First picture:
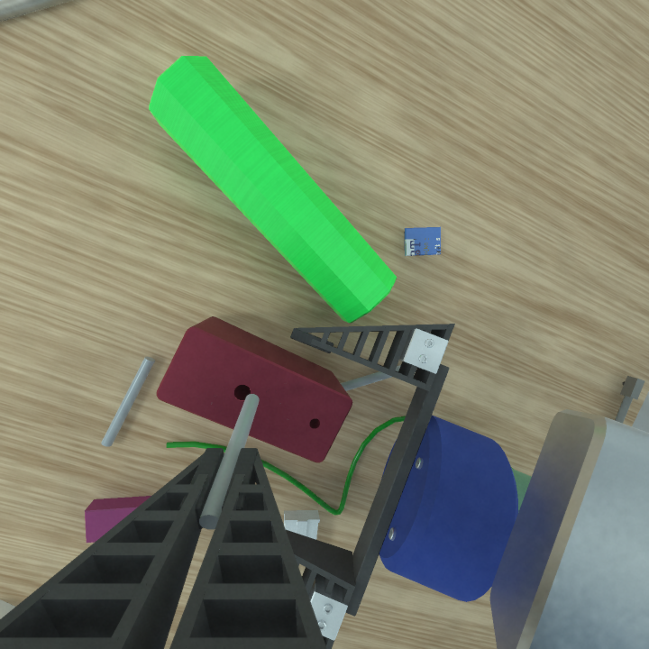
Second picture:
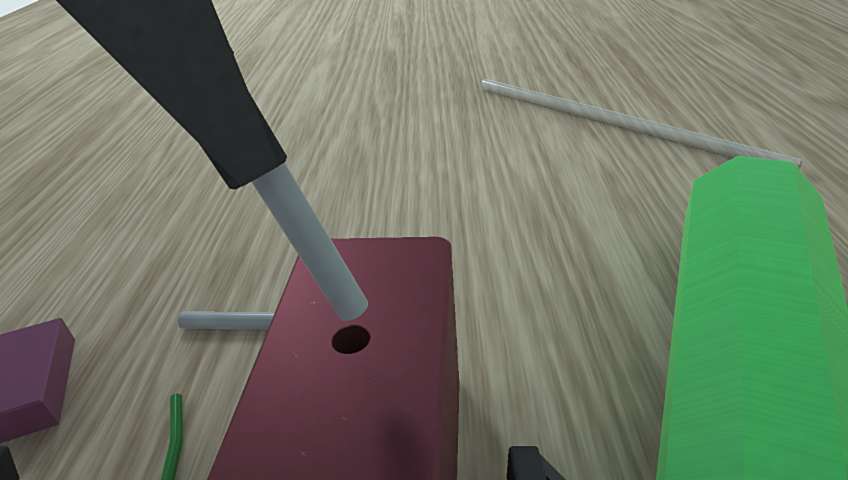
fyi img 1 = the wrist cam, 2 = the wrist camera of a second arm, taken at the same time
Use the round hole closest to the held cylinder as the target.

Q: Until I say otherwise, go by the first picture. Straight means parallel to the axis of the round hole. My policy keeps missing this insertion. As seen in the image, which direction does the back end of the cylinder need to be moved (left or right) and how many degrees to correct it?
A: Right, 5 degrees

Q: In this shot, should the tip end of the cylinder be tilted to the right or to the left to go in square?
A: It should be tilted to the left.

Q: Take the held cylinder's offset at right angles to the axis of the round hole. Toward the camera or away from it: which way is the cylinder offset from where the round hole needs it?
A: Toward

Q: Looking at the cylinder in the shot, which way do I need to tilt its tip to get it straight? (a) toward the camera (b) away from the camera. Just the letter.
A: b

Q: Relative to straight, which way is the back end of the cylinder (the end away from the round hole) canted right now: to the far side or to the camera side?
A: Far side

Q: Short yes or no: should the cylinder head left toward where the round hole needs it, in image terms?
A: Yes

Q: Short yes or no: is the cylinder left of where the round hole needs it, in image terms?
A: No
